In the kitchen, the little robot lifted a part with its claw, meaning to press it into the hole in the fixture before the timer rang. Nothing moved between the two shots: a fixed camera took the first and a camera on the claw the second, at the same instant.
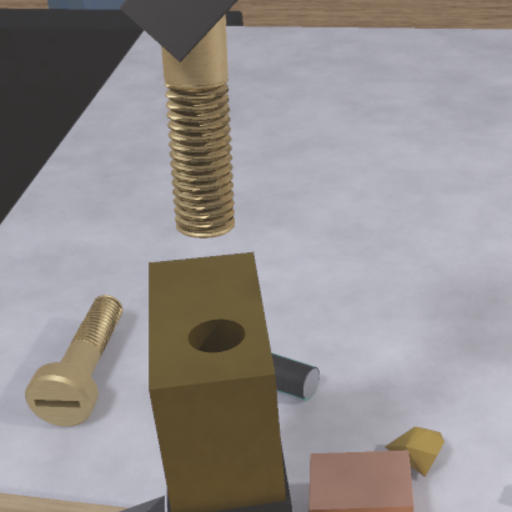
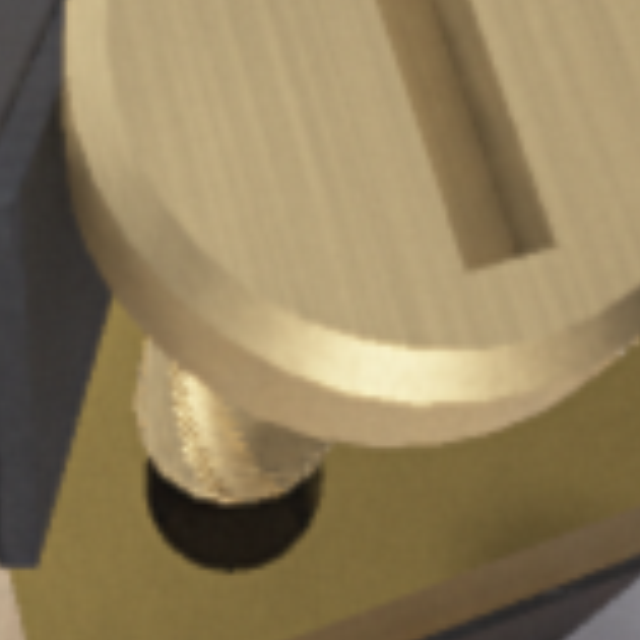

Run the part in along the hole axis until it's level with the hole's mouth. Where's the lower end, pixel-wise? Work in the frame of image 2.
(233, 485)
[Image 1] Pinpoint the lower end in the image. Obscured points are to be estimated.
(205, 226)
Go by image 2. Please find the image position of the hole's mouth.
(234, 476)
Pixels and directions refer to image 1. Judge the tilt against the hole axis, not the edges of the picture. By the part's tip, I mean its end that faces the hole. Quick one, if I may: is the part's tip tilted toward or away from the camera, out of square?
Toward
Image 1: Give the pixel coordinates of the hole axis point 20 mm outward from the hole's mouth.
(210, 289)
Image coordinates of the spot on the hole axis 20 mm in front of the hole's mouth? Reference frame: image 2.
(235, 439)
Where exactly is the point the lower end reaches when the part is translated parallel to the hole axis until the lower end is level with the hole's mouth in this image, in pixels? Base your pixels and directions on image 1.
(219, 335)
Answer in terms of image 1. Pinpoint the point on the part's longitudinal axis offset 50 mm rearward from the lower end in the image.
(196, 76)
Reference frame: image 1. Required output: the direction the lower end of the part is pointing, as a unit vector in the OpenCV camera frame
[-0.04, 0.86, 0.50]
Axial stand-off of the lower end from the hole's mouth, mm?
44.8 mm
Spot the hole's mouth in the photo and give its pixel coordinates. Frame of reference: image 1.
(216, 335)
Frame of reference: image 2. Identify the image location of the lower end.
(237, 395)
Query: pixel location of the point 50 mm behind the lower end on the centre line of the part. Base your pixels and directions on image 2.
(308, 257)
